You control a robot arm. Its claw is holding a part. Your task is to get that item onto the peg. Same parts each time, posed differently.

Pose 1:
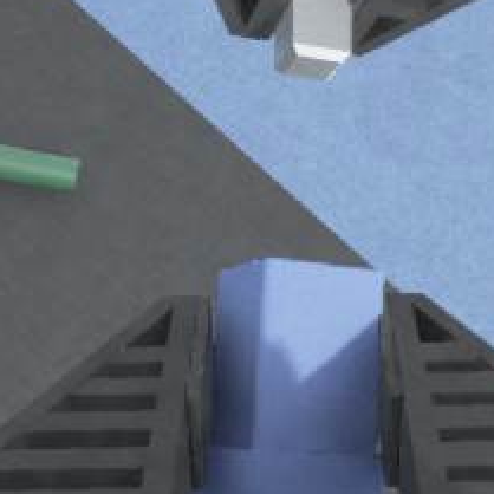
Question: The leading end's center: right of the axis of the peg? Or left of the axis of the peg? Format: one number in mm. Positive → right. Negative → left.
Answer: -1.7

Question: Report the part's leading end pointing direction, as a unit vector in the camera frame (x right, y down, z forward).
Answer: [0.05, -0.98, 0.21]

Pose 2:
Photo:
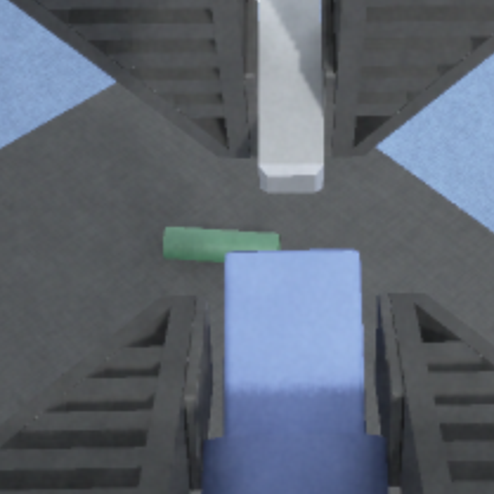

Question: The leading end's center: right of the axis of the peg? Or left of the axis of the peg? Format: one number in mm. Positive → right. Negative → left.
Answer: 0.0

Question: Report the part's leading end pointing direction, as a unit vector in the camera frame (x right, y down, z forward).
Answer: [-0.02, -0.94, 0.35]
